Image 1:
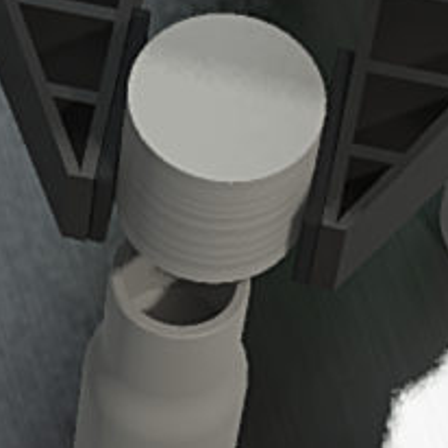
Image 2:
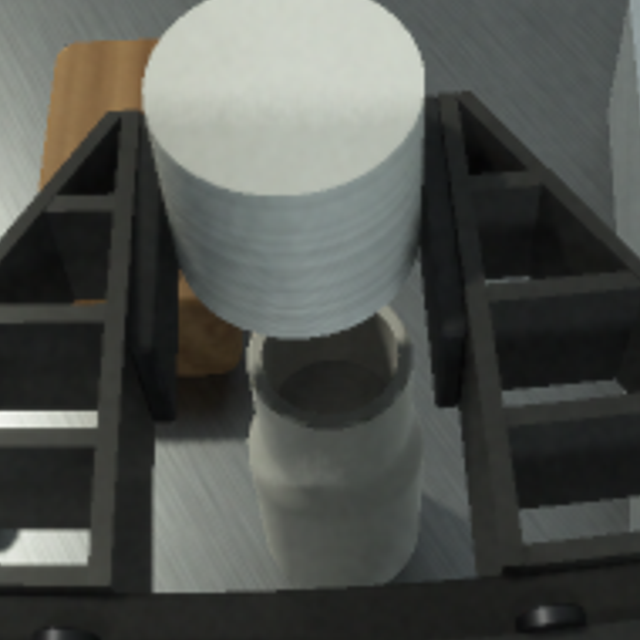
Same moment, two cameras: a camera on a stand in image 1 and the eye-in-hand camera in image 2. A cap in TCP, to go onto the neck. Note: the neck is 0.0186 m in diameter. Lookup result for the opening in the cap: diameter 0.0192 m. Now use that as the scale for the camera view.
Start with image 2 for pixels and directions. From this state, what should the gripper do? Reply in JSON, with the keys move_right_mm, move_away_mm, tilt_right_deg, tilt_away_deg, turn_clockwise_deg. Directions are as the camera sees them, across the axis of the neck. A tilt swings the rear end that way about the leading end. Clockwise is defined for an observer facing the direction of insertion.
{"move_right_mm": 2.3, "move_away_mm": -2.0, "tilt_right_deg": 0, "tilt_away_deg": 0, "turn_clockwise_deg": 0}
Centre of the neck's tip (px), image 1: (180, 276)
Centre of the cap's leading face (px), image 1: (210, 201)
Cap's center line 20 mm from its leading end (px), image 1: (224, 113)
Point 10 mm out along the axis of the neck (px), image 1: (186, 235)
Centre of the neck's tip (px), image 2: (329, 354)
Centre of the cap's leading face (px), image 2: (297, 234)
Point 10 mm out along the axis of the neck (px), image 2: (326, 310)
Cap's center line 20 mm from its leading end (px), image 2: (285, 107)
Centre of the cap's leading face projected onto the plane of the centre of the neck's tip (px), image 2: (307, 340)
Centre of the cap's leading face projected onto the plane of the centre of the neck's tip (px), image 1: (195, 291)
